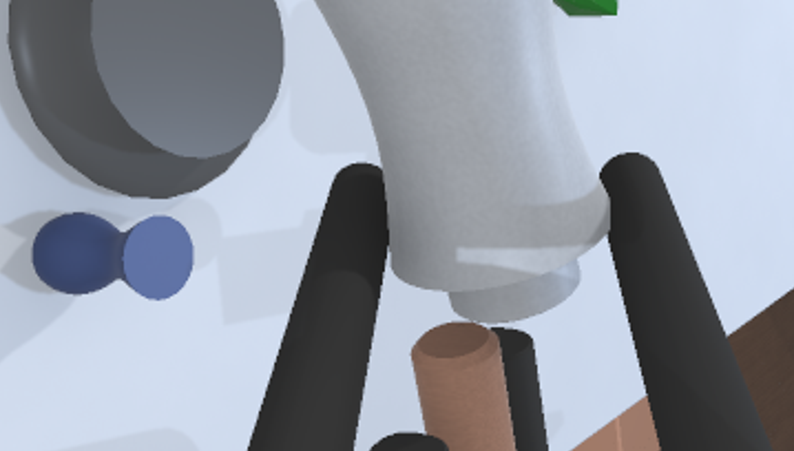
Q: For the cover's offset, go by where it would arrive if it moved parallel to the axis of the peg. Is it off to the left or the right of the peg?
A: right
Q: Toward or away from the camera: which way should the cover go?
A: Toward the camera
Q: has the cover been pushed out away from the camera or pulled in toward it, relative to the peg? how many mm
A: pushed out away from the camera, 4 mm
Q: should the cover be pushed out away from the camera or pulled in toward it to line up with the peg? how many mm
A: pulled in toward the camera, 4 mm
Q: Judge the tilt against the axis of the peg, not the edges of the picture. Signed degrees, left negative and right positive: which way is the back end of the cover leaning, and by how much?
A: -6°
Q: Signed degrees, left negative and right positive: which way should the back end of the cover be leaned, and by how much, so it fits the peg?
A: +6°
